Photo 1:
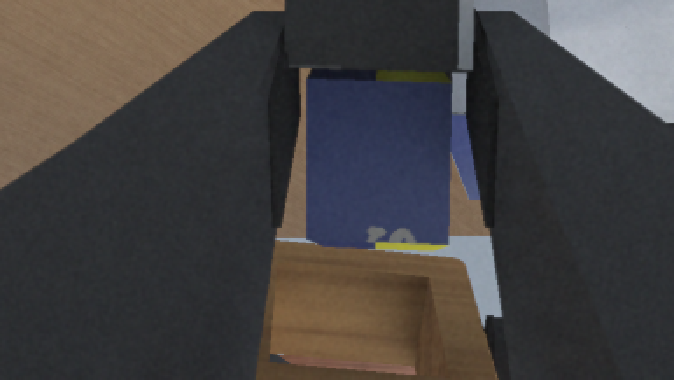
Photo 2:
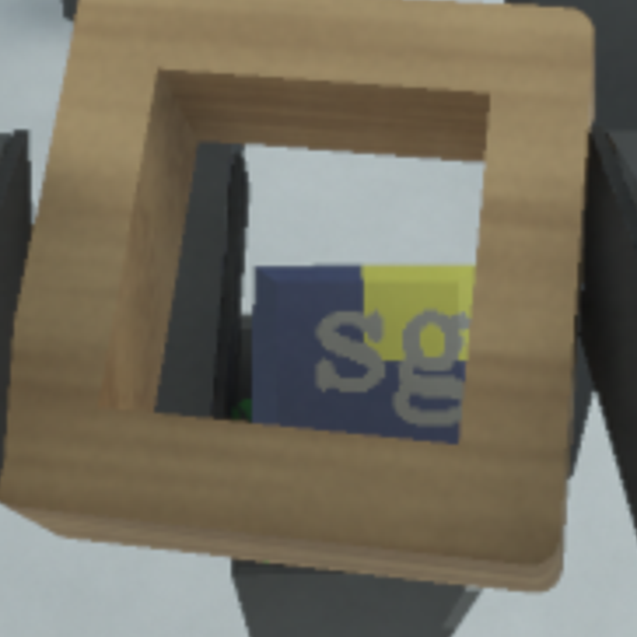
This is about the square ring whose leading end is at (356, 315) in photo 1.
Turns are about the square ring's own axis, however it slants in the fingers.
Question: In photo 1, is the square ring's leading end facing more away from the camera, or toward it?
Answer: toward

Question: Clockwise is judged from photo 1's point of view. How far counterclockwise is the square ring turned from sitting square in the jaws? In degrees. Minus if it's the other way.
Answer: 8

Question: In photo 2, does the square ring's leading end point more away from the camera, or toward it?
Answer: away

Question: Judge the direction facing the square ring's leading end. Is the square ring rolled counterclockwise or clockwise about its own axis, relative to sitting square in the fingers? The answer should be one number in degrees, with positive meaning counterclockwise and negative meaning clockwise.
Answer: 8

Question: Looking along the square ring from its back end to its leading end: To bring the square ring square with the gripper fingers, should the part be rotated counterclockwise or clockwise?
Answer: counterclockwise

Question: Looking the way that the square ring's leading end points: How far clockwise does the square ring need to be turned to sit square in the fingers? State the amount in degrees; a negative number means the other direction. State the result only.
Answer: -8
